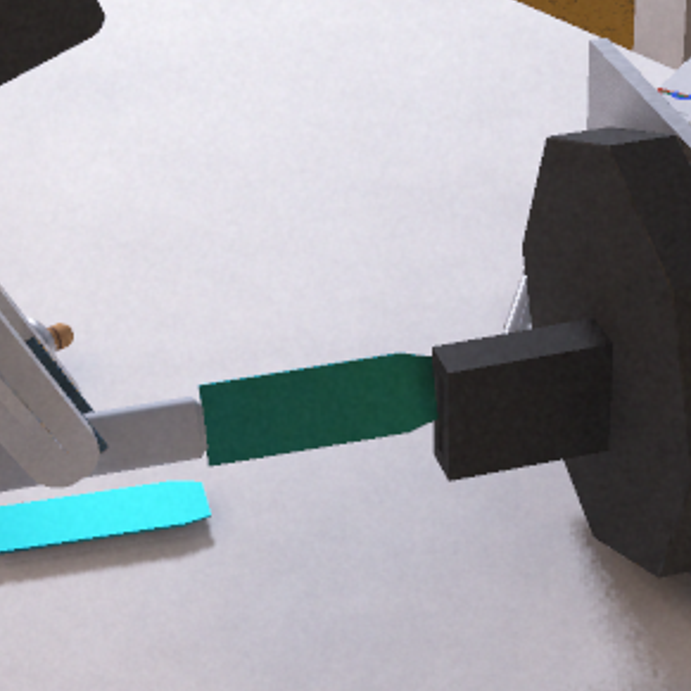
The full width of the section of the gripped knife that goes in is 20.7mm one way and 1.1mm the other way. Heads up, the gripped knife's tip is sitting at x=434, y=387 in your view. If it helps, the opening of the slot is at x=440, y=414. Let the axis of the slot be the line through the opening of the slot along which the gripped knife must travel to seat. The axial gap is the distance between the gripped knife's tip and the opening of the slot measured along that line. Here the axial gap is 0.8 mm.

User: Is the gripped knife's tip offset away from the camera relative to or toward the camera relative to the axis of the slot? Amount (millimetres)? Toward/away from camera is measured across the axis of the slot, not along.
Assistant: Unclear from this view: somewhere between 8.0 mm toward and 3.0 mm away. I'd look again from closer, or from another side.
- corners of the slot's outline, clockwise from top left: x=438, y=375, x=441, y=380, x=442, y=452, x=439, y=447
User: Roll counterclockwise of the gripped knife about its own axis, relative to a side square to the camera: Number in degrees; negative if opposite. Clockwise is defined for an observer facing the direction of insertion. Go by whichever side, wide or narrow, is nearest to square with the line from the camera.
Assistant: -13
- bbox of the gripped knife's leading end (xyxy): [431, 357, 438, 418]
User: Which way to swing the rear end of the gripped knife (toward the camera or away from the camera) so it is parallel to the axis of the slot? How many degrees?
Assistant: 0°
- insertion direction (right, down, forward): [0.96, -0.16, 0.24]
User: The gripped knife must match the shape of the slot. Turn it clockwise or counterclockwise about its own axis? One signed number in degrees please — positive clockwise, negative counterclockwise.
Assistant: 21
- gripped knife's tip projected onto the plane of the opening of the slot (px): x=437, y=387
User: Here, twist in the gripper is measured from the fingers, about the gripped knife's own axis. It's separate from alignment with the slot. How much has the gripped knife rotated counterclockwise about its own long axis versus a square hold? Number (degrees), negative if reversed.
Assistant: 21
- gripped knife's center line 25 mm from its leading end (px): x=339, y=403
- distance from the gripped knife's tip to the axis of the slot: 7.3 mm
